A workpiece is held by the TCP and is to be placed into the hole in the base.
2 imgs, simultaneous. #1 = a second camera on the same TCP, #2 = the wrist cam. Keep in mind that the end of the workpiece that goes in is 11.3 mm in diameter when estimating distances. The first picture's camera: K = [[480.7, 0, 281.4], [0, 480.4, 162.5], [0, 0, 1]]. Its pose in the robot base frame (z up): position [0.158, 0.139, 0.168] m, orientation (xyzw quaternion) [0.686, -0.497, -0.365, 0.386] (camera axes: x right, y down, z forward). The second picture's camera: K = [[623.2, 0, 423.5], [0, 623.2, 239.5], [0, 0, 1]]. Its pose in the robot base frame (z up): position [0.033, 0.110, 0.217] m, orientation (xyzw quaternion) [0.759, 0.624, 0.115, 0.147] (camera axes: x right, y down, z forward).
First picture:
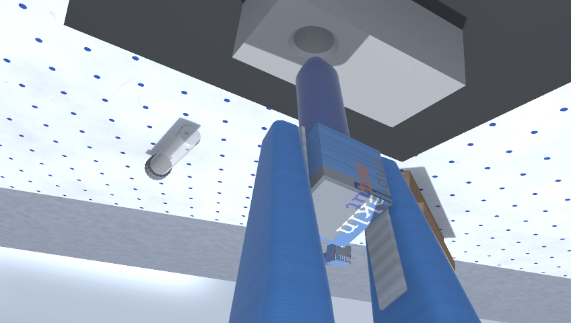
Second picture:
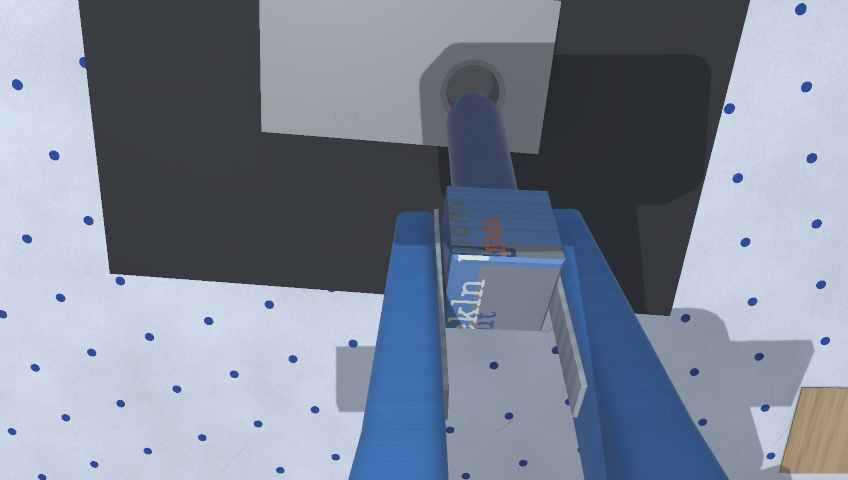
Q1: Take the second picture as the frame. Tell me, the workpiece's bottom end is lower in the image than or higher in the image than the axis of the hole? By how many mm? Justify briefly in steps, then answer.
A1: Tip at (471, 104), hole at (473, 93)
Gap along the axis ≈ 8.3 mm
Pushed straight in, it lands at (469, 98)
Its miss has a component of 4.9 px toward the bottom of the picture
Scale that way ≈ 4.64 px/mm
Offset = 4.9 / 4.64 = 1.1 mm
Final answer: lower, 1.1 mm

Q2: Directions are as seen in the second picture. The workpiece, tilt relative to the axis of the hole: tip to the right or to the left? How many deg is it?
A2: left, 2°

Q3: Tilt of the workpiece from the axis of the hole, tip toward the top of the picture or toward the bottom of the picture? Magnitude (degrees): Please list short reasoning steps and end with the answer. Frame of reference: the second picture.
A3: Tip at (471, 104)
50 mm back along its center line: (497, 282)
If it were straight, that would be at (495, 166)
The difference has a component of 125.0 px toward the bottom of the picture
At about 6.68 px/mm, that's 125.0 / 6.68 = 18.7 mm
Its tail end leans asin(18.7 / 50) = 22° that way, so its tip points toward the top of the picture
Final answer: up, 22°
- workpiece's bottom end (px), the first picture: (315, 66)
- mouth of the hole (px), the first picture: (313, 43)
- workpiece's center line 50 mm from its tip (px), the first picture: (333, 204)
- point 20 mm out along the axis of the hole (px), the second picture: (480, 108)
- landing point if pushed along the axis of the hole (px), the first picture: (317, 42)

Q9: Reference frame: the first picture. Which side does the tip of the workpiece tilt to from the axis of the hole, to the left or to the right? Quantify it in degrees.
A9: left, 7°
